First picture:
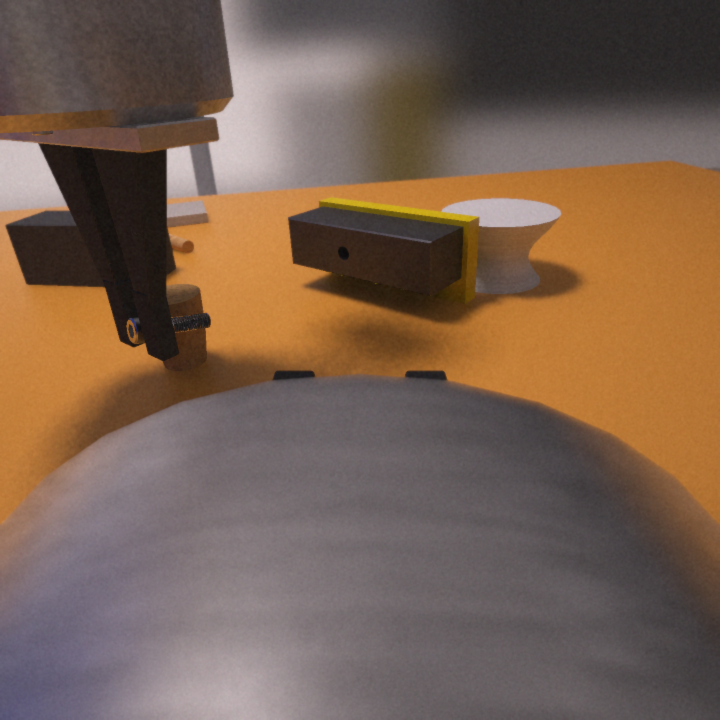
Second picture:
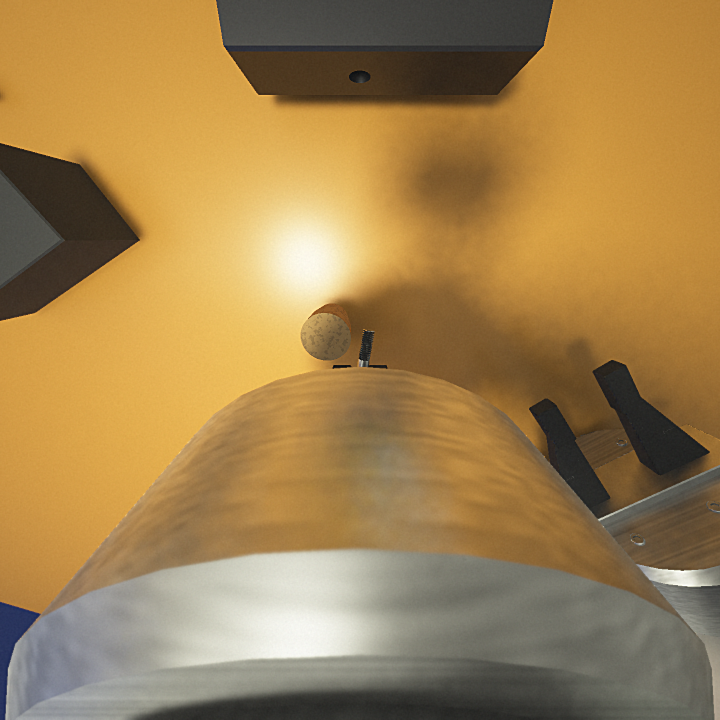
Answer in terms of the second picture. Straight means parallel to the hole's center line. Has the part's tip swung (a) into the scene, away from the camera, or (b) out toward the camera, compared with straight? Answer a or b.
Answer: a
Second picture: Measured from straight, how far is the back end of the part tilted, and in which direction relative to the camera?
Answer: 11°, toward the camera
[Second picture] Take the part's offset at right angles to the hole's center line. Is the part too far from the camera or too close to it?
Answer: Too far from the camera, by 2.0 mm.
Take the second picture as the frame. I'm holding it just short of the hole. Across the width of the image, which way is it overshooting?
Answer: To the right.
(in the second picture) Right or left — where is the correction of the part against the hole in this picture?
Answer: Left
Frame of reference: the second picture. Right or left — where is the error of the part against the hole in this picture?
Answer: Right
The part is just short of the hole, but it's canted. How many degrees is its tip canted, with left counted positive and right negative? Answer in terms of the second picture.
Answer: -9°
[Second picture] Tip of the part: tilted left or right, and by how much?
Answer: Right by 9°
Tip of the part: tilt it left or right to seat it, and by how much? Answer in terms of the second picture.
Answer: Left by 9°
